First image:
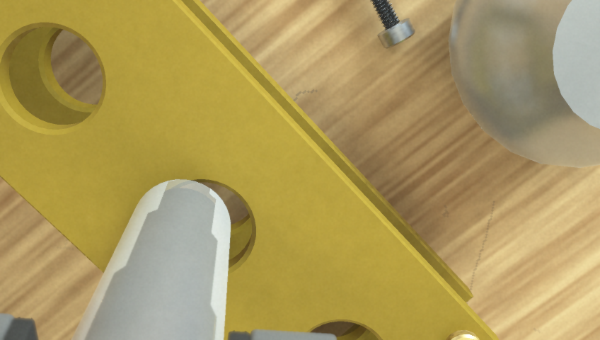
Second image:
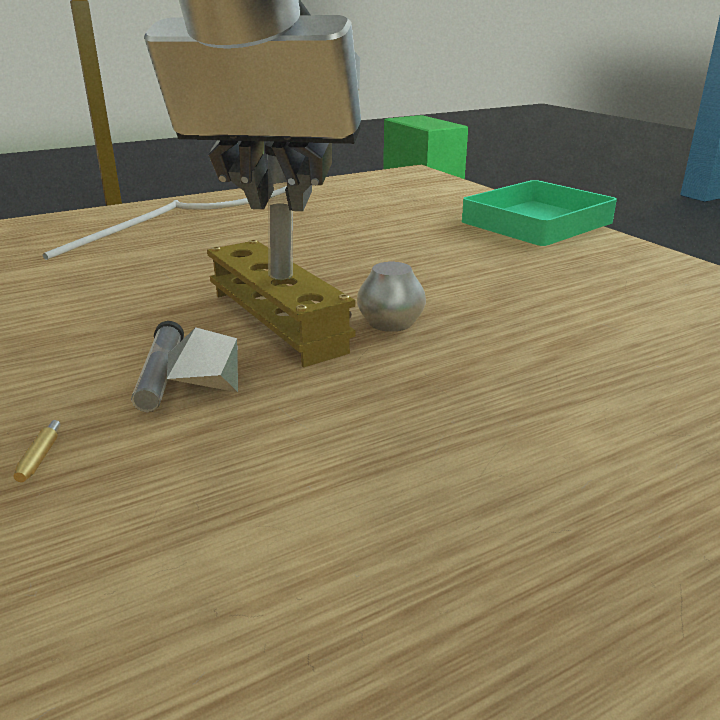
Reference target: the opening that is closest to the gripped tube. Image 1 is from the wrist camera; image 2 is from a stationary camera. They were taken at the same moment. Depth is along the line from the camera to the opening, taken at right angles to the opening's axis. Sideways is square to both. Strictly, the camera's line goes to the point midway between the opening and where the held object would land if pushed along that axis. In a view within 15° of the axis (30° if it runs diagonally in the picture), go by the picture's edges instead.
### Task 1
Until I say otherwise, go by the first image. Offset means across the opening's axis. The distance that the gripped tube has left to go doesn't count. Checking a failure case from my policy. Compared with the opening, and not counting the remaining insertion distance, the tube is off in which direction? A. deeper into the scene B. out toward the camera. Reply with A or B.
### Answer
B
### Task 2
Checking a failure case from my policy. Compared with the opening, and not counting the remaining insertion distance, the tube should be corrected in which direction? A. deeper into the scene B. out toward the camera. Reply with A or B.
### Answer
A
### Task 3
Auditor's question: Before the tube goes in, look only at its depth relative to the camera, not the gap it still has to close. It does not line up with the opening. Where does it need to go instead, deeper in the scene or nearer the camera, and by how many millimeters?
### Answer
Deeper in the scene, 0.9 mm
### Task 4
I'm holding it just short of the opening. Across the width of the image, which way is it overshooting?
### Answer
To the left.
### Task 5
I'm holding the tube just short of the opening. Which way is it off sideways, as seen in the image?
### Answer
Left.
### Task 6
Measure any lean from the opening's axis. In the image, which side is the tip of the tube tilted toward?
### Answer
Left
